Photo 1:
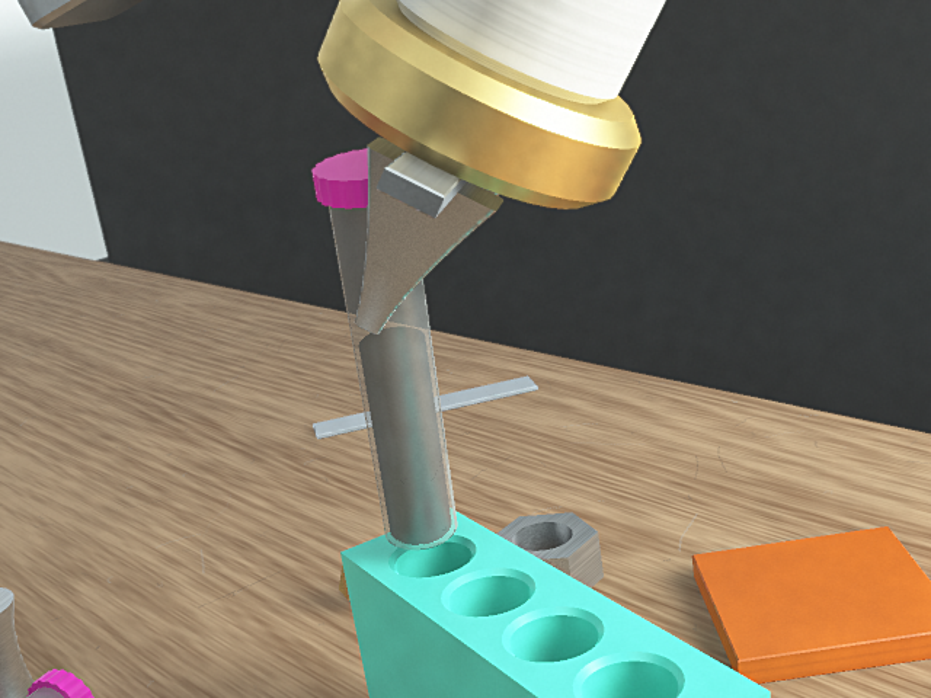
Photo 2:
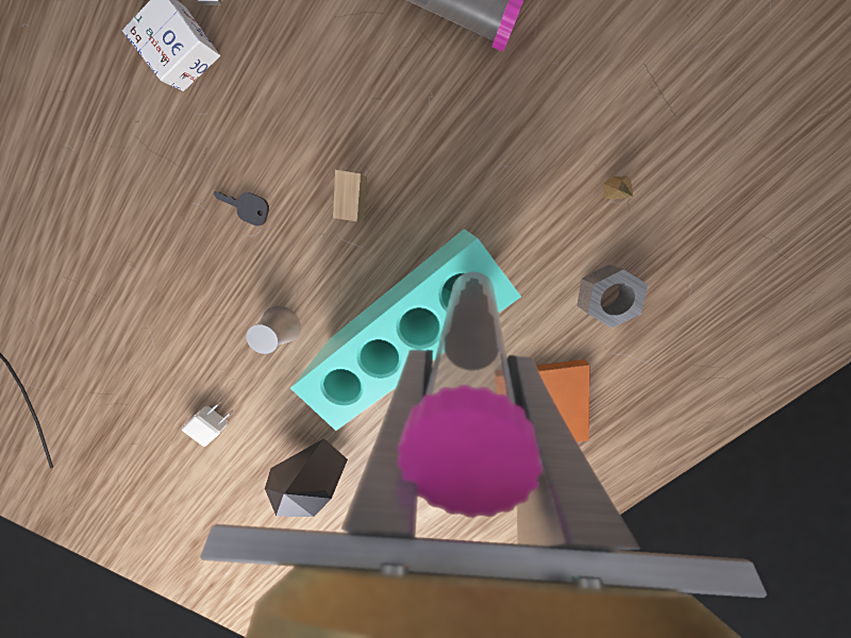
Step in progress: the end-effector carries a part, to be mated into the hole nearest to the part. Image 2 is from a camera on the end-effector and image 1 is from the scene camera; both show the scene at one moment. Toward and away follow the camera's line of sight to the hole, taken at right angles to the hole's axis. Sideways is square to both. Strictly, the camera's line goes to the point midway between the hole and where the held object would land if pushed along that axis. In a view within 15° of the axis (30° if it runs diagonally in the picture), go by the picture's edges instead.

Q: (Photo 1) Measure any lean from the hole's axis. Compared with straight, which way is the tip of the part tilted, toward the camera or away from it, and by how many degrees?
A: Away from the camera, 8°
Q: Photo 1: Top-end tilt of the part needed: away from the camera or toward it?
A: The top end needs tilting 8° away from the camera.
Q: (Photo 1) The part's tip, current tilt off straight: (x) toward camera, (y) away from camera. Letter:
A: y
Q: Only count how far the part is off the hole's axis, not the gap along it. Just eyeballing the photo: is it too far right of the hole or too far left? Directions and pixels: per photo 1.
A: It's too far left.
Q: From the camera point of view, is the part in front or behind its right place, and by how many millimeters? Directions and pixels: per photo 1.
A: Behind, 5.3 mm
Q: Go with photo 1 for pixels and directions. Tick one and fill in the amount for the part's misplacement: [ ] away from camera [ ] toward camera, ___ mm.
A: Away from camera, 5.3 mm
